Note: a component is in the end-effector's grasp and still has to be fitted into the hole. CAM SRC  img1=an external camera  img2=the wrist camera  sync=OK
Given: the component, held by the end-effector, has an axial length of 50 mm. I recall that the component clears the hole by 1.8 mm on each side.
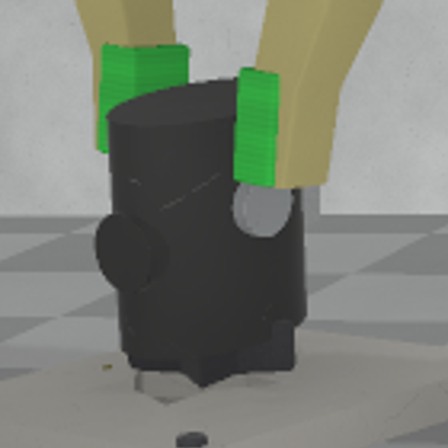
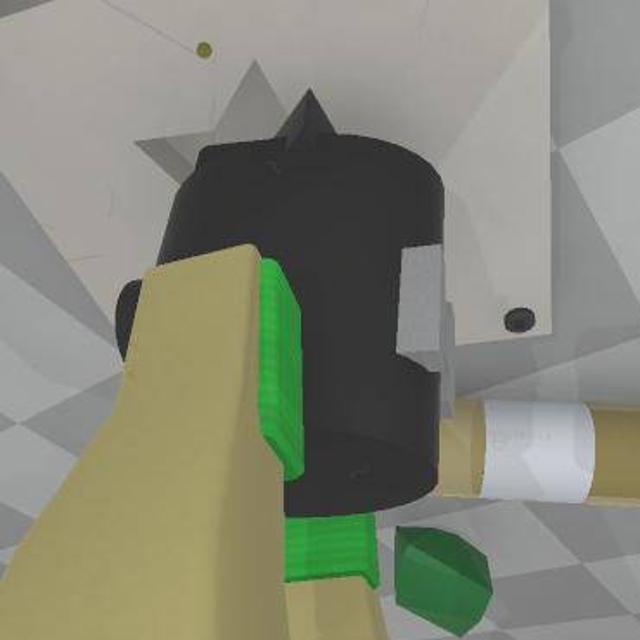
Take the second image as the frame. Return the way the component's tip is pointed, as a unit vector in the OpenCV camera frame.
[0.13, -0.87, 0.48]

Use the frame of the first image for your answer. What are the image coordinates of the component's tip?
(216, 362)

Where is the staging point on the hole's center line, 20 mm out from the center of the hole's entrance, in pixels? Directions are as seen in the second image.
(240, 273)

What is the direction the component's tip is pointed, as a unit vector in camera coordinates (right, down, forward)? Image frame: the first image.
[0.06, 0.93, 0.37]

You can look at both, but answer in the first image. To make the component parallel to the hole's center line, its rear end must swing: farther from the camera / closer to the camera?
farther

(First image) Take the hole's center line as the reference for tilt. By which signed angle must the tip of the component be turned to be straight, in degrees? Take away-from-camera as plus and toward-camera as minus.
-6°

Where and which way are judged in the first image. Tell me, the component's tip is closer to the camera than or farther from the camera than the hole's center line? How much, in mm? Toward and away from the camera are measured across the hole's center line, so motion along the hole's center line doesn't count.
farther, 5.9 mm

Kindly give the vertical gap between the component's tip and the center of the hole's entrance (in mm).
1.7 mm

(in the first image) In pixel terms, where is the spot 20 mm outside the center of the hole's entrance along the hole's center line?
(177, 273)

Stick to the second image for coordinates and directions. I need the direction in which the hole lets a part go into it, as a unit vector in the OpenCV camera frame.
[0.11, -0.81, 0.57]

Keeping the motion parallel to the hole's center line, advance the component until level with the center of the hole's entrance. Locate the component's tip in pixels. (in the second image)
(307, 172)

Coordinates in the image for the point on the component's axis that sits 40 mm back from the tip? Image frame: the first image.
(206, 153)

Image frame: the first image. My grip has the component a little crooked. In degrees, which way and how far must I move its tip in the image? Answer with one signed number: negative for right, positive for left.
-2°

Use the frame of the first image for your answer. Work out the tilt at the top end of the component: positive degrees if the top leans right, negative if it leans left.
+2°

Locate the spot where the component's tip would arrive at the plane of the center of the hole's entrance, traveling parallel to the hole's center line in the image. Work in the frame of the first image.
(216, 370)

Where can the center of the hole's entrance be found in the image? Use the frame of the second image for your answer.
(257, 184)

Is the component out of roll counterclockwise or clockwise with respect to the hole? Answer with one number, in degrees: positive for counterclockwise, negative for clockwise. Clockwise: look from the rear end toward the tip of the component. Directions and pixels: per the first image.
0

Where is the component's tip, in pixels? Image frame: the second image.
(306, 179)

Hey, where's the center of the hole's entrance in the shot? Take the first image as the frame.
(185, 380)
